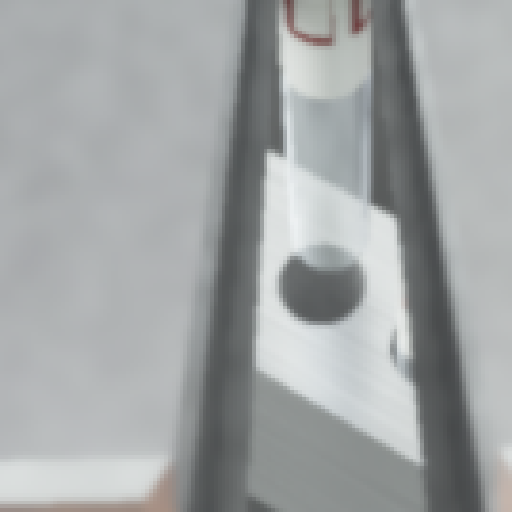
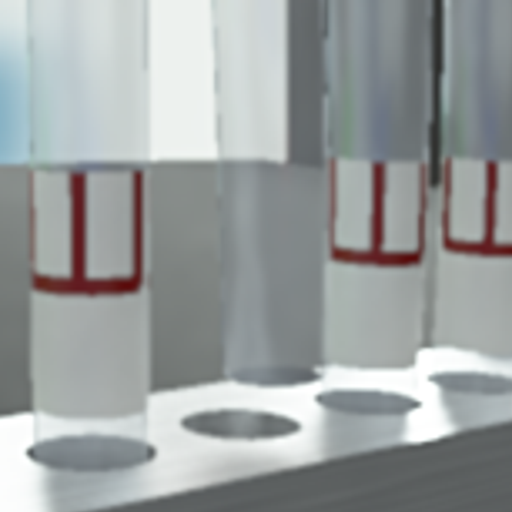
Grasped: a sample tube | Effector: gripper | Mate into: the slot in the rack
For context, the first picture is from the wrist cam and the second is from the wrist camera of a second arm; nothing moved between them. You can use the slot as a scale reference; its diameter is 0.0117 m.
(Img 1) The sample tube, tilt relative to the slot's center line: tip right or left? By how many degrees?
0.8° left
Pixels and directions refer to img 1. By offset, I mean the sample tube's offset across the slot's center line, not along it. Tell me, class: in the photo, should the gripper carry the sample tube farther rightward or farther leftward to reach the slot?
It should carry it farther leftward.
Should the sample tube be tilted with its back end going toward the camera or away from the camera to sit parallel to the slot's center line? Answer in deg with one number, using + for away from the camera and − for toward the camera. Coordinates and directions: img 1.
2.0
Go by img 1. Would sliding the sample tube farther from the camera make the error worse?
Yes
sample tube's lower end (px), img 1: (330, 238)
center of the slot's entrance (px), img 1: (321, 283)
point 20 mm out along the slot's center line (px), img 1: (316, 202)
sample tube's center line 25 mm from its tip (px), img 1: (327, 136)
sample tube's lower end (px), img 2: (275, 376)
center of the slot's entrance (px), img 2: (241, 424)
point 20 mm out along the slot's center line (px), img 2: (246, 212)
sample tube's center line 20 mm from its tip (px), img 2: (272, 158)
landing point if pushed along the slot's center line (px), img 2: (273, 431)
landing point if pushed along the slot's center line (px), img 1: (331, 258)
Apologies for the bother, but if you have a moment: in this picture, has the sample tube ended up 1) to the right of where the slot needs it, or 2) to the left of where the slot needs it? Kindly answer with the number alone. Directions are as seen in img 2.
1
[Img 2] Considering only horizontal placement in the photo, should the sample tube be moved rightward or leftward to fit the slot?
It should be moved leftward.
